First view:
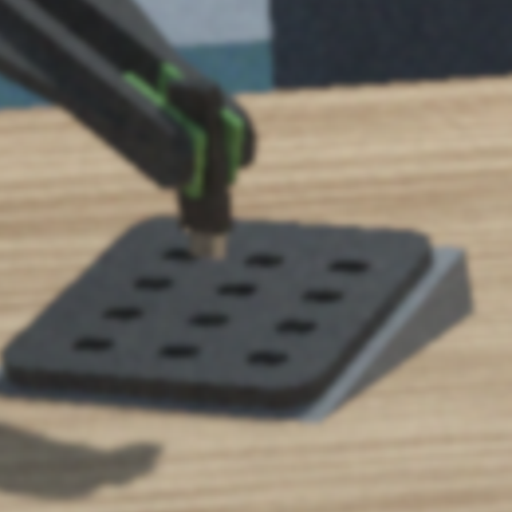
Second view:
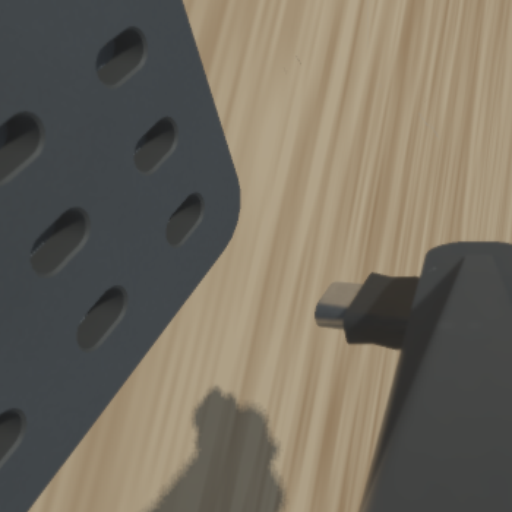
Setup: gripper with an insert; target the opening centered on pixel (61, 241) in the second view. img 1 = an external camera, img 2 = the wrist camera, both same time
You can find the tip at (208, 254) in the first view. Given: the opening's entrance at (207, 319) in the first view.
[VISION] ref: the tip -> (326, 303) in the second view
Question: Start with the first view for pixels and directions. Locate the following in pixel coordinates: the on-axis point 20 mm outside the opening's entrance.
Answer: (191, 224)
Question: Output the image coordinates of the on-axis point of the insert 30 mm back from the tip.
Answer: (194, 94)
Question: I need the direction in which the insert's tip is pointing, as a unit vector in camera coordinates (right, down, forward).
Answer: [0.03, 0.91, 0.41]
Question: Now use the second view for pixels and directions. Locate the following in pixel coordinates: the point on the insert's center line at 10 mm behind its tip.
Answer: (398, 311)
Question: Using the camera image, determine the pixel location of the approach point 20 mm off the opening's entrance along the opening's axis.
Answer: (221, 273)
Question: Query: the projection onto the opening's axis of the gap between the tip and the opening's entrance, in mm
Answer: 23.2 mm
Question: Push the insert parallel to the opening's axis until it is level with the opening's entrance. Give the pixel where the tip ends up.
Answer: (172, 272)
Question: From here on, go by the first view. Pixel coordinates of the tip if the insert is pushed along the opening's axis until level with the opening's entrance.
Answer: (227, 367)
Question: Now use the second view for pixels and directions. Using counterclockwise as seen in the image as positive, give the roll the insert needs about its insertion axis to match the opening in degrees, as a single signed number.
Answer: 9
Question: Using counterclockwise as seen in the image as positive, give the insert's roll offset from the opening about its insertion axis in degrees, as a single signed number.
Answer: -9
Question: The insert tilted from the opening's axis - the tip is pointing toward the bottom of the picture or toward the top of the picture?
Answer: down
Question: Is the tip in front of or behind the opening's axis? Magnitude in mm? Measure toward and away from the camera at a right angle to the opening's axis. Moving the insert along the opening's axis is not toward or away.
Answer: behind, 21.5 mm
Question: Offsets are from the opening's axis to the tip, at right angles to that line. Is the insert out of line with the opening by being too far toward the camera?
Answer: No
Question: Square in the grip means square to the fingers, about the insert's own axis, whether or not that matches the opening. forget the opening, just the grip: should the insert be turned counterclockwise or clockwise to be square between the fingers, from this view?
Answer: clockwise
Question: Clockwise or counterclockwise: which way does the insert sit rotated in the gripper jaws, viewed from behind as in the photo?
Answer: Counterclockwise
